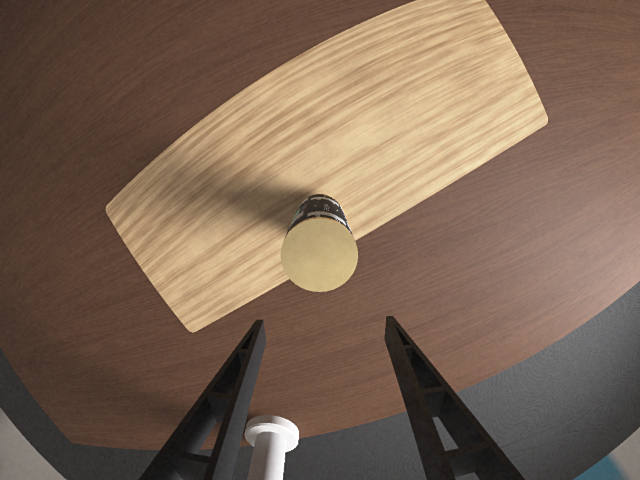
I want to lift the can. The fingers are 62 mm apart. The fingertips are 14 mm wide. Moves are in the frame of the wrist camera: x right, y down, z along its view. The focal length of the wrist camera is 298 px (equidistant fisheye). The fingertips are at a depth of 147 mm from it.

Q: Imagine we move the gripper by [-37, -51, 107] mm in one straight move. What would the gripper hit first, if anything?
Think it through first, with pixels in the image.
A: Path of the gripper's tip: [325, 330] to [280, 234]
Height above the table: 197 mm to 80 mm
After 67 mm, a finger hits the can at [340, 275].
Answer: The can
